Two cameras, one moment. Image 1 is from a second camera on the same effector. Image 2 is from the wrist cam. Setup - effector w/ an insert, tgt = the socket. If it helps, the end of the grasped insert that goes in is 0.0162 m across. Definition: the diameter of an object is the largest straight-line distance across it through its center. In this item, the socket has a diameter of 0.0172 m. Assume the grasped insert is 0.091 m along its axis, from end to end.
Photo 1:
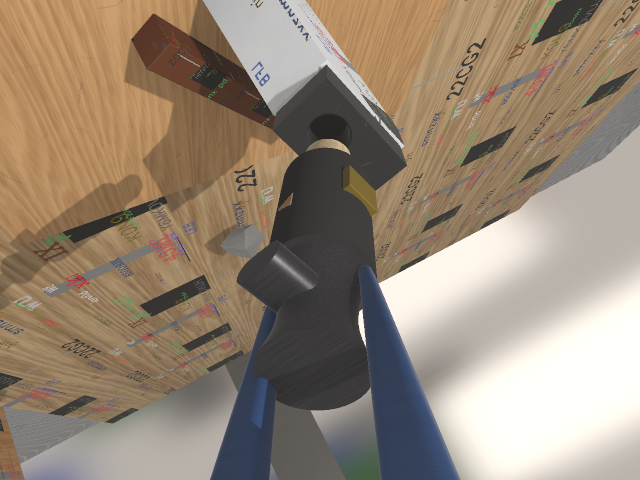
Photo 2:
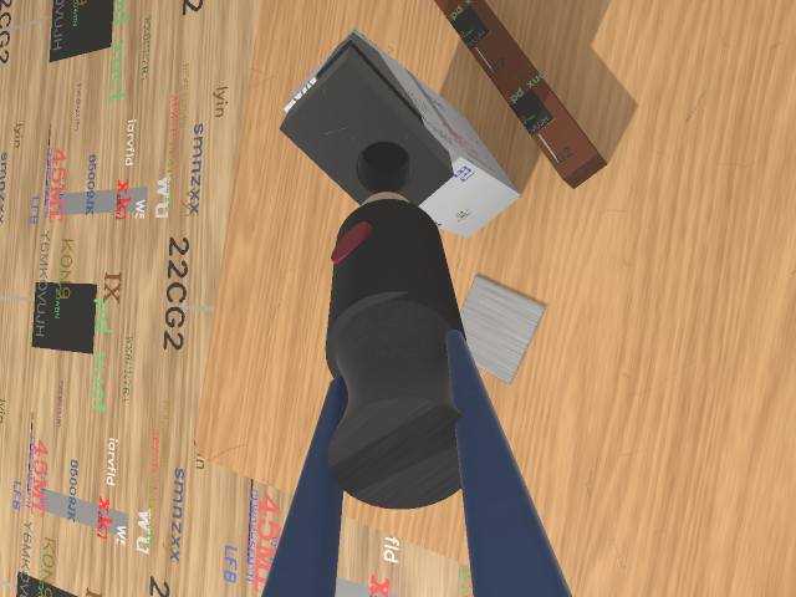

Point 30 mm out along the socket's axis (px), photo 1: [330, 167]
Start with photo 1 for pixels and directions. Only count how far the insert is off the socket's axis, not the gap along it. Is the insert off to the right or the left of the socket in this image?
The left
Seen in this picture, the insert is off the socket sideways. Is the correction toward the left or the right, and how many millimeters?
Toward the right, 1 mm
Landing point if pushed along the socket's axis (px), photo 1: [326, 128]
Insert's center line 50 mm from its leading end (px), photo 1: [322, 245]
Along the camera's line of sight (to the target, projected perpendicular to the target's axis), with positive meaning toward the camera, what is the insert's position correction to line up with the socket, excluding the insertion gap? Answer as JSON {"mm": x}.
{"mm": -3}
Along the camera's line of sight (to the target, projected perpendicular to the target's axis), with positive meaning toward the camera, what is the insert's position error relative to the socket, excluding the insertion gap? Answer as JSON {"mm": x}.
{"mm": 3}
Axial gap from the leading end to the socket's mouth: 30 mm
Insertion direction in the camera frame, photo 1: [0.00, -0.54, 0.84]
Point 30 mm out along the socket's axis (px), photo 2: [383, 207]
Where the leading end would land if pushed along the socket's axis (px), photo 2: [387, 177]
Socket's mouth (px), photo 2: [385, 168]
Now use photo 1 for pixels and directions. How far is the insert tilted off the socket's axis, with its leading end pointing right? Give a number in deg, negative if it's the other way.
3
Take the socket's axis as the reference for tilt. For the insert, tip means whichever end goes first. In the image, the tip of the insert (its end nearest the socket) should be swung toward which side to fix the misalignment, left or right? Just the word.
left
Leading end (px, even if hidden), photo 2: [386, 218]
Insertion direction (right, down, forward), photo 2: [0.00, -0.54, 0.84]
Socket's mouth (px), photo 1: [328, 135]
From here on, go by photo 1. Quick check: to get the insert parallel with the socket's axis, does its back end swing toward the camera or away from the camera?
Toward
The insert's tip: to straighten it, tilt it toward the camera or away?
Away, by 2°.
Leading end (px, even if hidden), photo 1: [327, 159]
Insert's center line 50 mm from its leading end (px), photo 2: [393, 312]
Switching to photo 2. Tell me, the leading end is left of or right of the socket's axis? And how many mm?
Right, 1 mm
